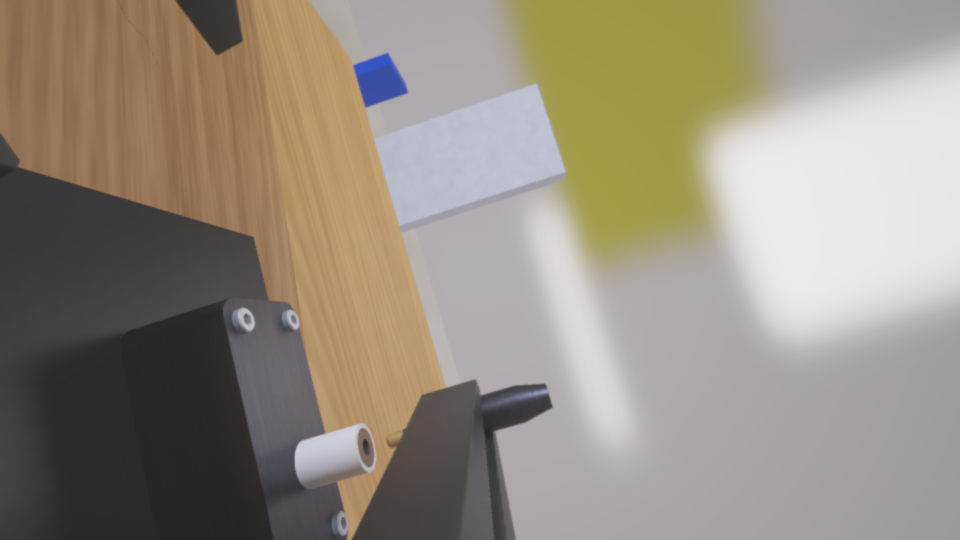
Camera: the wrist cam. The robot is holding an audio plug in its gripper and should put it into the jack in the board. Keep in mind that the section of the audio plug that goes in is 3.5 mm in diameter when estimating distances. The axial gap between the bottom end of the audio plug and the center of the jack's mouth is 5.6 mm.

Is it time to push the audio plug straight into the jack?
Yes. It's lined up and straight, so push it straight in.
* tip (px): (388, 441)
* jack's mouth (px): (366, 447)
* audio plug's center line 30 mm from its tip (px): (510, 406)
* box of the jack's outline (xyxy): [362, 439, 369, 456]
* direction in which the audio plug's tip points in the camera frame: [-0.95, 0.30, 0.08]
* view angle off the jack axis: 68 degrees
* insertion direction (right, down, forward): [-0.95, 0.30, 0.08]
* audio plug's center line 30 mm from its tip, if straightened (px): (510, 406)
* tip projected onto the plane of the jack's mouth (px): (366, 447)
